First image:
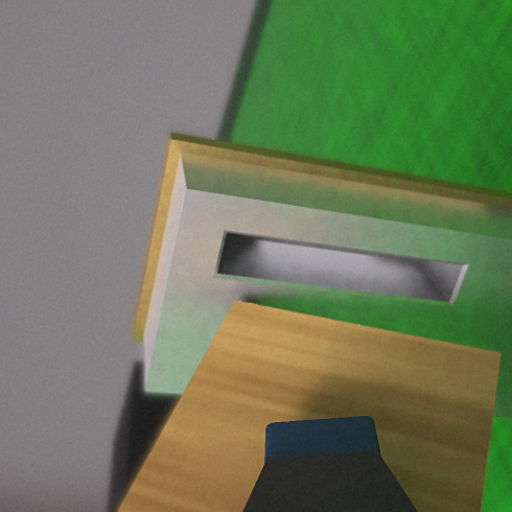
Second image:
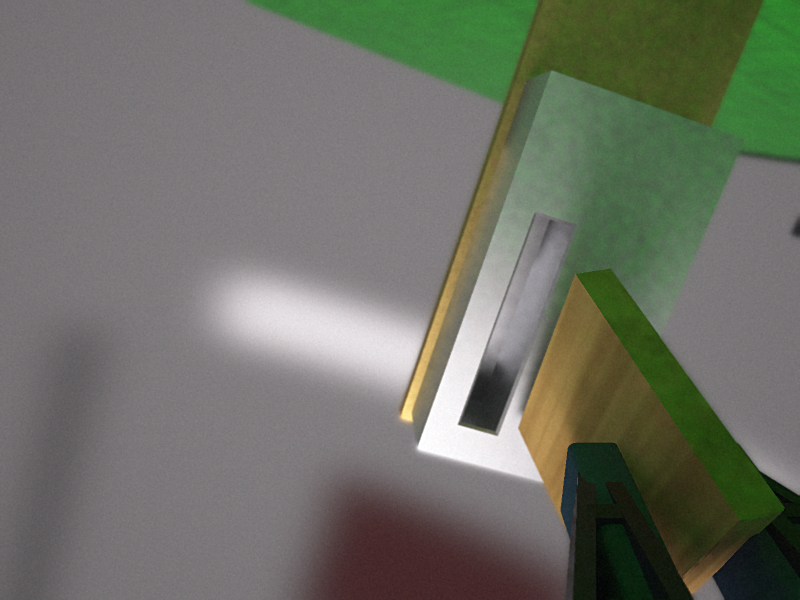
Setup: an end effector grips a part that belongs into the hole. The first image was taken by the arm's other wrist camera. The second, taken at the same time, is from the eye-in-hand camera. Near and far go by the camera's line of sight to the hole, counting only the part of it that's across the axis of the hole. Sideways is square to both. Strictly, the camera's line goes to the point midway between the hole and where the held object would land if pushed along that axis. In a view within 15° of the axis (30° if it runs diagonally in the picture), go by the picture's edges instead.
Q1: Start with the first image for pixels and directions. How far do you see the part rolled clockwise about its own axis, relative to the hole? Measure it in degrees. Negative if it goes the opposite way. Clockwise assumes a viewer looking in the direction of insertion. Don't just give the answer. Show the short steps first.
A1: Across its leading end, its midline runs from [237, 311] to [499, 365]
Matched to the hole, that would run from [238, 283] to [487, 392]
So it's rolled about 19° counterclockwise
Answer: -19
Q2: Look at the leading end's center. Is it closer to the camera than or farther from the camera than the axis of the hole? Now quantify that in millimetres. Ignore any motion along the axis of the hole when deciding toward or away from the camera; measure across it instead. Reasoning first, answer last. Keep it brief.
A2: The first image: leading end at [359, 336], hole at [345, 270]
The second image: leading end at [557, 357], hole at [515, 328]
Let g be the gap along the axis, d the offset away from the first image's camera, and s the offset to the right in the first image
s ≈ -3.1 mm
In the first image it looks 9.5 mm out along the axis: 0.55 g + 0.83 d + 0.02 s = 9.5
In the second image it looks 2.4 mm across the axis (right is positive): 0.96 d + 0.28 s = 2.4
Solving: g = 12.2 mm, d = 3.4 mm
Answer: Farther, 3.4 mm
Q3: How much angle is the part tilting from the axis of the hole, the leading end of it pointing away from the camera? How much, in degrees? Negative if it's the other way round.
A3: 0
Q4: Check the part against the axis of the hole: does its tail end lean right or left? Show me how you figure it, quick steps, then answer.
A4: Leading end at [359, 336]
10 mm back along its center line: [341, 390]
If it were straight, that would be at [381, 379]
The difference has a component of 41.5 px left
At about 7.28 px/mm, that's 41.5 / 7.28 = 5.7 mm
Its tail end leans asin(5.7 / 10) = 35° that way, so its leading end points right
Answer: Left
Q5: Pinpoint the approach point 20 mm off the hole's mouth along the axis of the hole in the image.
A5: [386, 341]
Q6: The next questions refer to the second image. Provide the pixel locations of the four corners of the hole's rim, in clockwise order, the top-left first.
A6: [537, 215], [574, 227], [496, 433], [460, 423]
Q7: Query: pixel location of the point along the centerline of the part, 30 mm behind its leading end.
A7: [653, 525]
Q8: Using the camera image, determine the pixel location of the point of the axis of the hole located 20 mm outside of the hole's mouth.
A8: [545, 365]
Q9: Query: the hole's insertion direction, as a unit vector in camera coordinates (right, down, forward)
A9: [-0.05, -0.24, 0.97]
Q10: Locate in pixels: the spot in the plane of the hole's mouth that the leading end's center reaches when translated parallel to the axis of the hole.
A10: [538, 336]
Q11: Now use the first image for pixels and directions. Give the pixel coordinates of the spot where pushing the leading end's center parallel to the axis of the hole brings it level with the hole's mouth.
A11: [337, 294]
